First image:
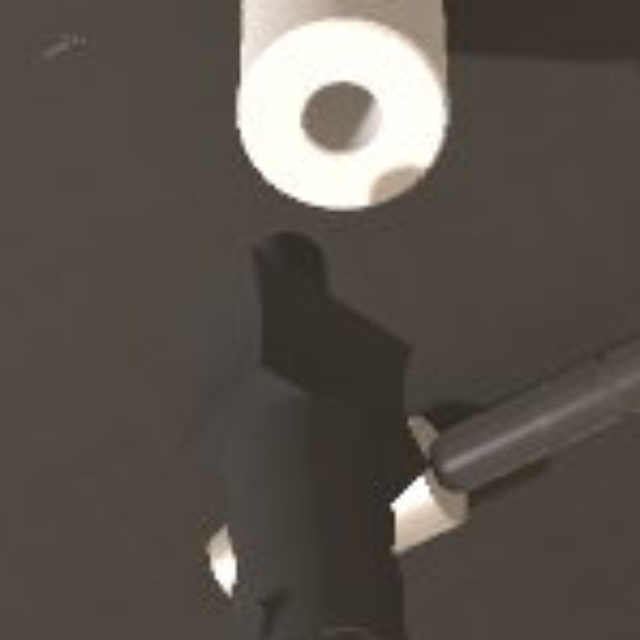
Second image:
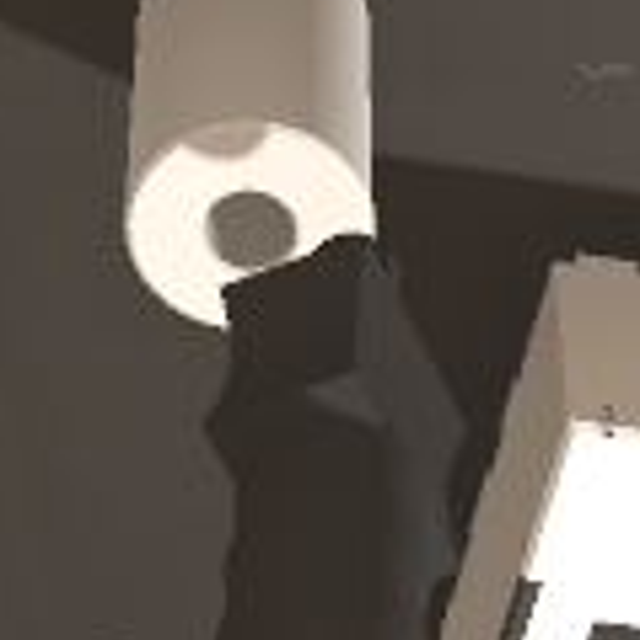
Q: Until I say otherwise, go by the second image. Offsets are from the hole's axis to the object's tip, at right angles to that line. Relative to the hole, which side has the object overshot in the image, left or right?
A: Right
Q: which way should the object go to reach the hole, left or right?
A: left
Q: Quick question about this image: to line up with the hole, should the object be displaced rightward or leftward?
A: It should be displaced leftward.
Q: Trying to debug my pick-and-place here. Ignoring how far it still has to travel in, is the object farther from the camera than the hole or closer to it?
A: Closer
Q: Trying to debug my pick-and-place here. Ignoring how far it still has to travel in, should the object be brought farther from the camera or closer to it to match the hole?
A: Farther
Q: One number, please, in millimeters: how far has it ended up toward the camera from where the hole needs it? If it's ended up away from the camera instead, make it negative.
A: +4 mm
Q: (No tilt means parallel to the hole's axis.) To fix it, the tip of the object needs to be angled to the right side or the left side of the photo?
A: It needs to be angled to the left side.
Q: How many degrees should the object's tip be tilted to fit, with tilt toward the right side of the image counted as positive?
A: -3°
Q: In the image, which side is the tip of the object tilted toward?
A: Right
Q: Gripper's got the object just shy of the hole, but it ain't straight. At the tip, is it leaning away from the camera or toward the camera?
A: Away
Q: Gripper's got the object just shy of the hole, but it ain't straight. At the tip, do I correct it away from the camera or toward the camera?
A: Toward
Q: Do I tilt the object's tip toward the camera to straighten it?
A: Yes.
